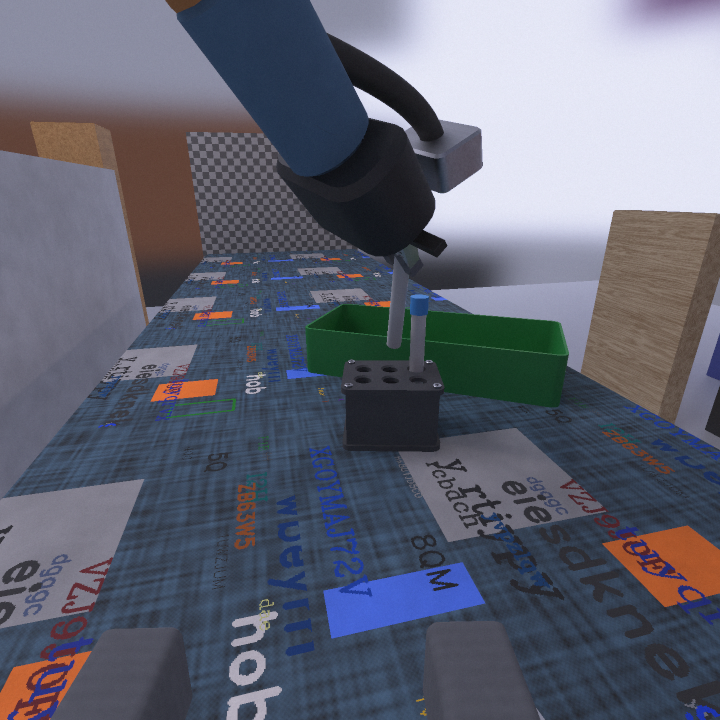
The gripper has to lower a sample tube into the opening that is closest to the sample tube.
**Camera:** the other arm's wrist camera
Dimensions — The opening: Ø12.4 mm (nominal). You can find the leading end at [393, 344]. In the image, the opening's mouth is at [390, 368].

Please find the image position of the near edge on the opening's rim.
[390, 371]

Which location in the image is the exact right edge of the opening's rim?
[397, 368]

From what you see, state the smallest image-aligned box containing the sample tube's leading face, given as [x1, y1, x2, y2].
[387, 341, 400, 348]

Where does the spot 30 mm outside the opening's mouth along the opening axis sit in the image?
[390, 333]

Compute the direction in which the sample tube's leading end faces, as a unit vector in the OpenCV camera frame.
[-0.03, 0.78, 0.62]

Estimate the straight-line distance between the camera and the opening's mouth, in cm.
33.9 cm

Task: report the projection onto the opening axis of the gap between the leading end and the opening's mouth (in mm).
20

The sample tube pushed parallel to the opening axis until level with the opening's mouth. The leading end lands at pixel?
[393, 367]

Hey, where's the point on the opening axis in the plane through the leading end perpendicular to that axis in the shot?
[390, 345]

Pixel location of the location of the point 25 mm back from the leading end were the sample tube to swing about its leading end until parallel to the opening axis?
[394, 314]

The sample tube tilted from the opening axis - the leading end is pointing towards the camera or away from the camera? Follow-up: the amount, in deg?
16° away

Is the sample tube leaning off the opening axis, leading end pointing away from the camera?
yes

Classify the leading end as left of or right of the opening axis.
right

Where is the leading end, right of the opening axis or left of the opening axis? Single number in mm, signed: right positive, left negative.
2

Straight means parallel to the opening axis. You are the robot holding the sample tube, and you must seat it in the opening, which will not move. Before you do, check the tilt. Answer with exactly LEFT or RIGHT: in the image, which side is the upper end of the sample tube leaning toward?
RIGHT

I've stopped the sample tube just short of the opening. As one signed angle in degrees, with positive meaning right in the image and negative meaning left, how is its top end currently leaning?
4°
